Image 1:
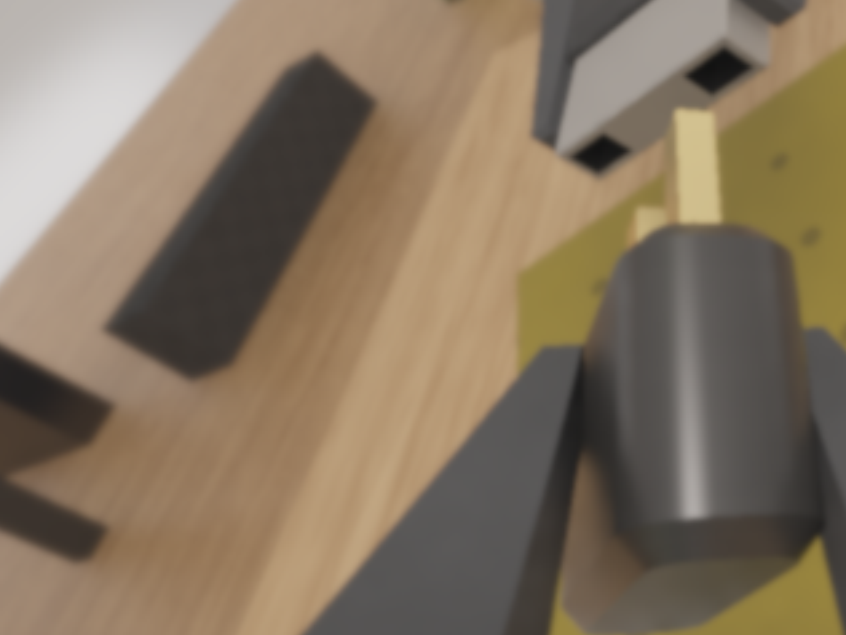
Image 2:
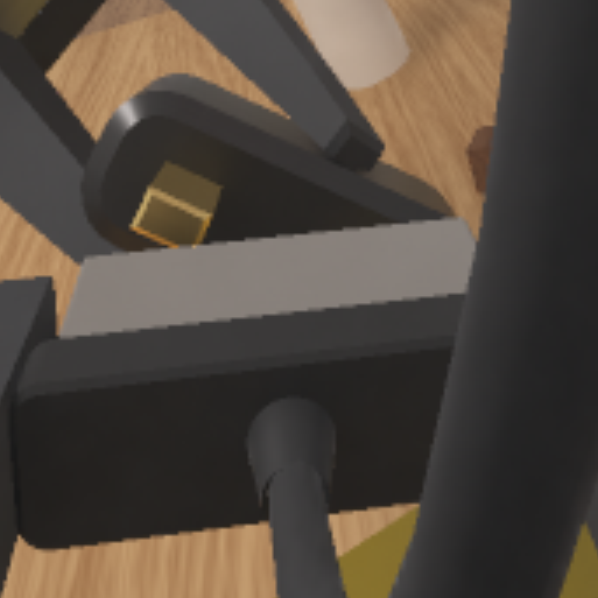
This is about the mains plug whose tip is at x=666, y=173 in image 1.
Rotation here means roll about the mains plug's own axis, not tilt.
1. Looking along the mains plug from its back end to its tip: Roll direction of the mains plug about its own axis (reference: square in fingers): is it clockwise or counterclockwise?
Clockwise
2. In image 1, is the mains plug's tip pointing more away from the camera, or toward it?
Away
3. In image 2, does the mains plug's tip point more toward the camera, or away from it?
Toward
